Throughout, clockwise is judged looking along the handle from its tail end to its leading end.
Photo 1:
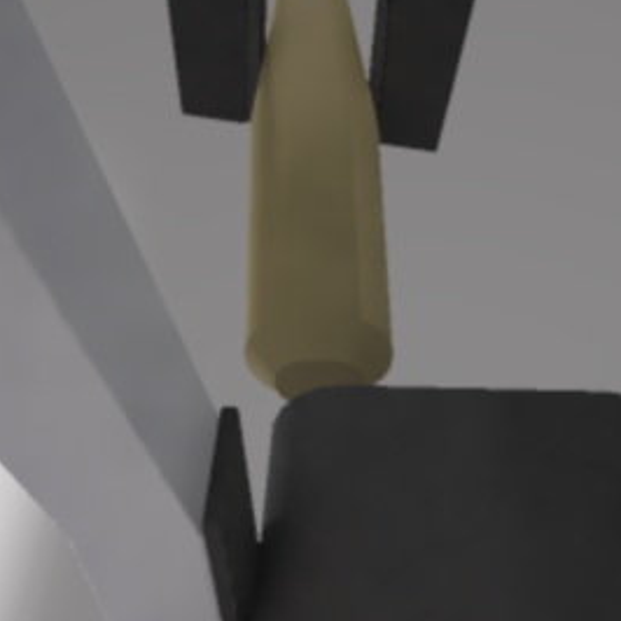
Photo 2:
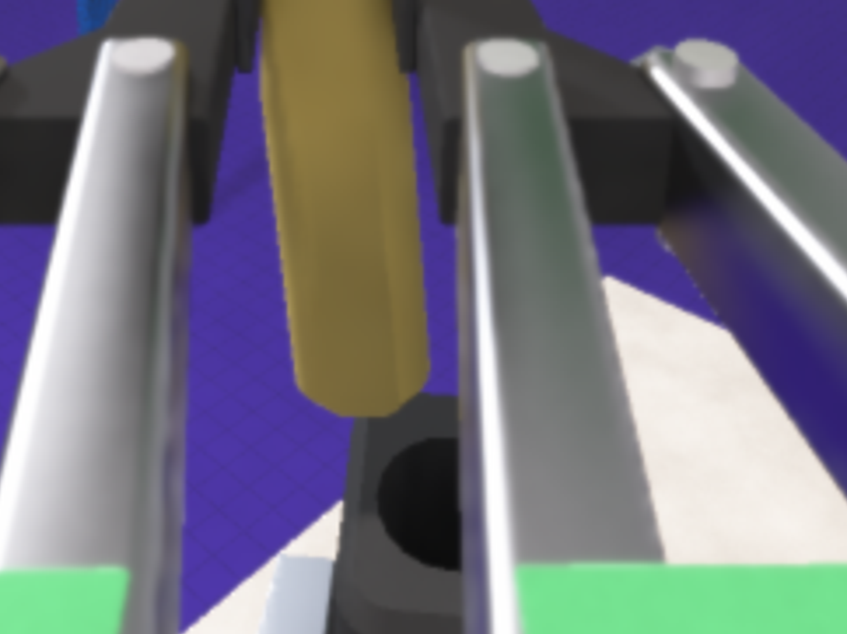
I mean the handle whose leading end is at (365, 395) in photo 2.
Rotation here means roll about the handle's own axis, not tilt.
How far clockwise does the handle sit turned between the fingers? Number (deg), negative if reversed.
4.4
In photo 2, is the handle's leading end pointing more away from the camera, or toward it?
Away
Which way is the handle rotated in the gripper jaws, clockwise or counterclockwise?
Clockwise
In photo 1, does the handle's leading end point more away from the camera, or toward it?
Toward
